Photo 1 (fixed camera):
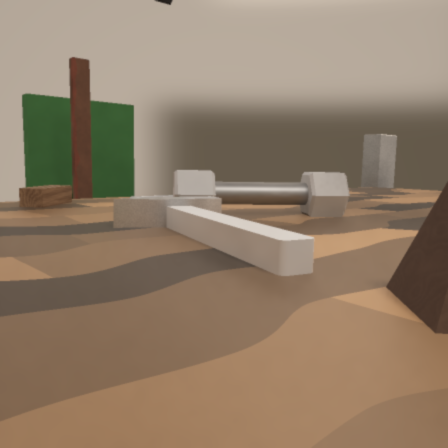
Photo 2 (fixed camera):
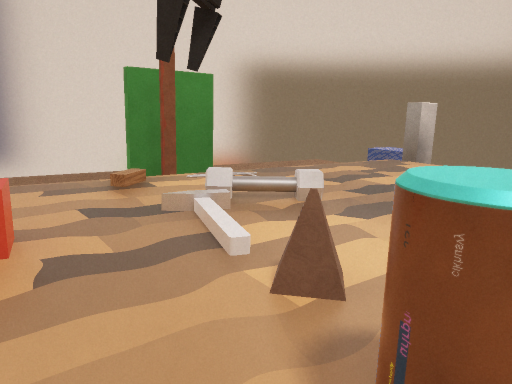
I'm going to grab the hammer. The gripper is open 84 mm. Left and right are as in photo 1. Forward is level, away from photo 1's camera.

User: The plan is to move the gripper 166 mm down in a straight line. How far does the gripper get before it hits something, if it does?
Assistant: About 160 mm
